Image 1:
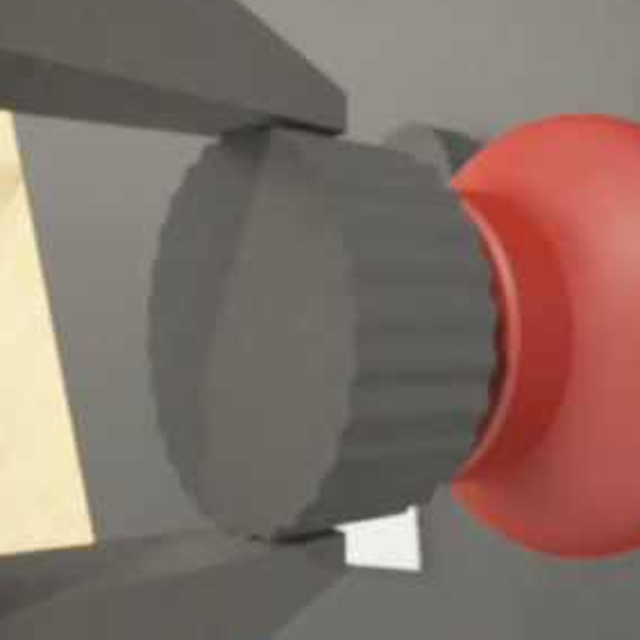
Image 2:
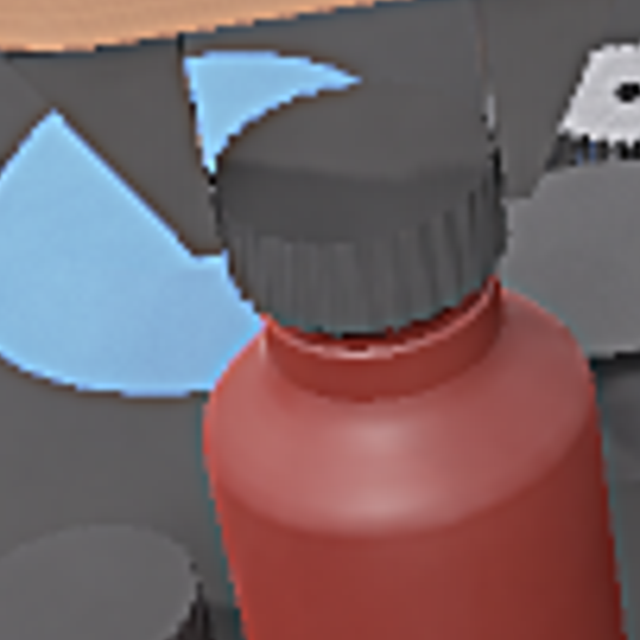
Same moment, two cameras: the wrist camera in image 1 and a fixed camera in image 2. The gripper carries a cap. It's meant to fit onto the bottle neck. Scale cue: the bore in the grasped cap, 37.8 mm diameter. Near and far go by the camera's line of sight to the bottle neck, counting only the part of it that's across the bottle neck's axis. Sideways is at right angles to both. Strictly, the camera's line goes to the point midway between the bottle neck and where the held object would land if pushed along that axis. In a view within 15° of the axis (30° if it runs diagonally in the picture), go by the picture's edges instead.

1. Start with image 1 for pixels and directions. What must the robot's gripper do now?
It's lined up and straight, so push it straight on.
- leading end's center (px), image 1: (368,332)
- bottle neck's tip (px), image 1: (406,335)
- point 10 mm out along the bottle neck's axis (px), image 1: (336,336)
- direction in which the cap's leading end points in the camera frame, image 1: [0.72, 0.00, 0.70]
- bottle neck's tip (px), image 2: (378,279)
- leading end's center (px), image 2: (369,248)
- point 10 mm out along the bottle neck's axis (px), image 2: (369,227)
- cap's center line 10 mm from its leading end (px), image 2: (360,195)
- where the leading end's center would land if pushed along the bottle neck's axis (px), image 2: (375,277)
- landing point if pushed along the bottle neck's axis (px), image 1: (408,332)
